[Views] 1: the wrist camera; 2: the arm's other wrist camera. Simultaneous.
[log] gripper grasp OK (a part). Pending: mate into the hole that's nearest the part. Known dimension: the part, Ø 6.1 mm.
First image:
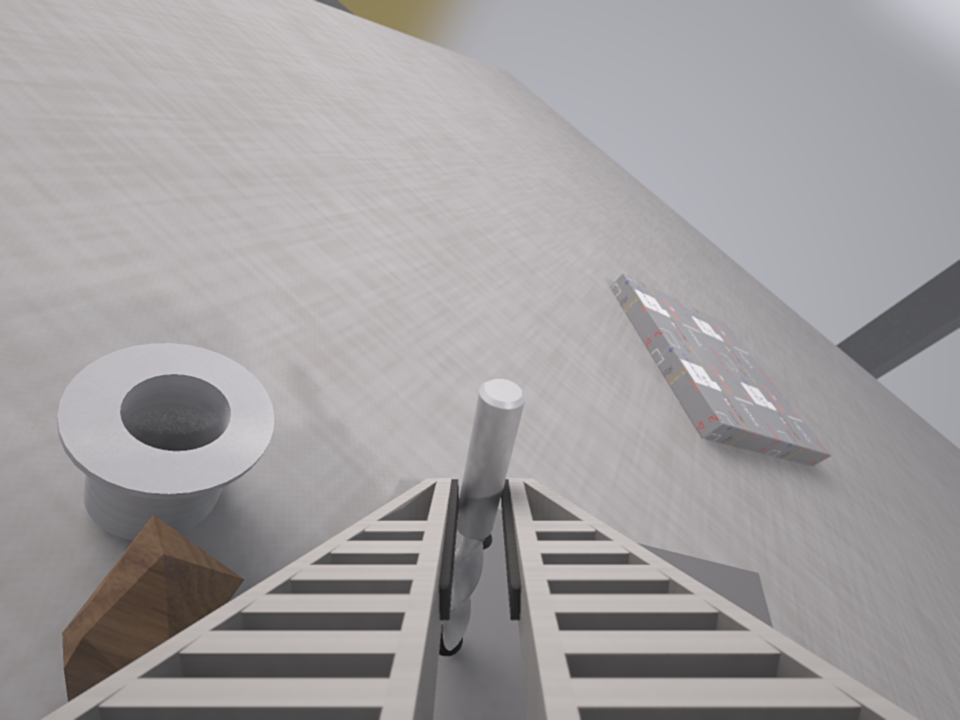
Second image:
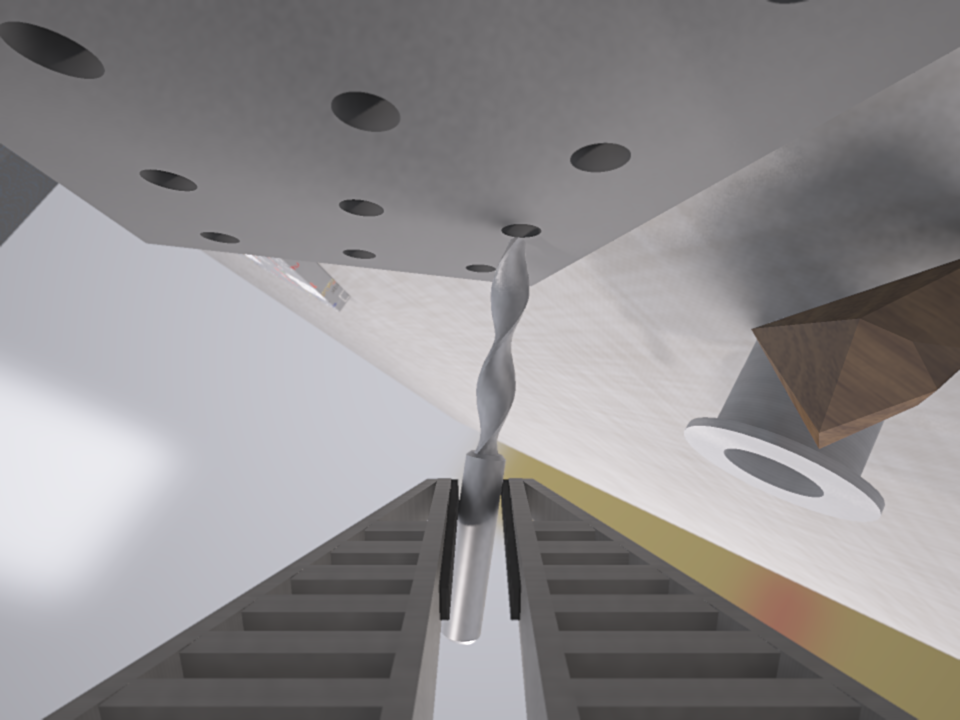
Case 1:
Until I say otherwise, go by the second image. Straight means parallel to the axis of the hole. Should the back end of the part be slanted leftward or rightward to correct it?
It should be slanted rightward.
